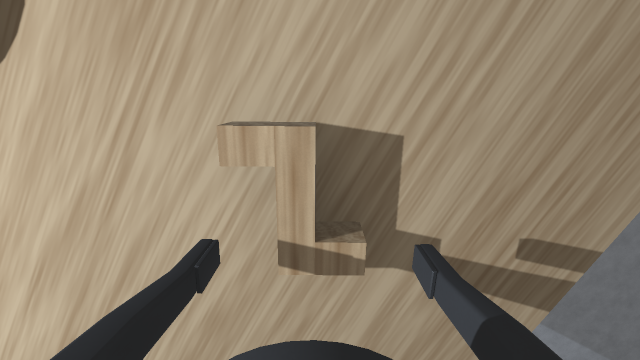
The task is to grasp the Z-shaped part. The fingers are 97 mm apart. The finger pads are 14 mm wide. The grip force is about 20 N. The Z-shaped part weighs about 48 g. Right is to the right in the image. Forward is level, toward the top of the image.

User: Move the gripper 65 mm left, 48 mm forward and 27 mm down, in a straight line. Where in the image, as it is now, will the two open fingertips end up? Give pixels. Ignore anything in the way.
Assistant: [109, 148] and [287, 152]

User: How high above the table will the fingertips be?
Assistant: 14 mm

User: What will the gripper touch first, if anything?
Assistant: The Z-shaped part

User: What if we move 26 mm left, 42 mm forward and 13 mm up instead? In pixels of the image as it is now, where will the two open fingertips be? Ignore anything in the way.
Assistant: [138, 177] and [368, 183]

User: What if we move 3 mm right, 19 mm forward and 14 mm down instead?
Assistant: [231, 206] and [413, 210]

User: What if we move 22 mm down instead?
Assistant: [232, 232] and [401, 236]

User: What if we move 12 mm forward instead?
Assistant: [217, 230] and [415, 234]

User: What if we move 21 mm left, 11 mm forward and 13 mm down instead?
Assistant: [186, 220] and [368, 224]

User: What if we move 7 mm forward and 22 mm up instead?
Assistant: [201, 263] and [430, 268]
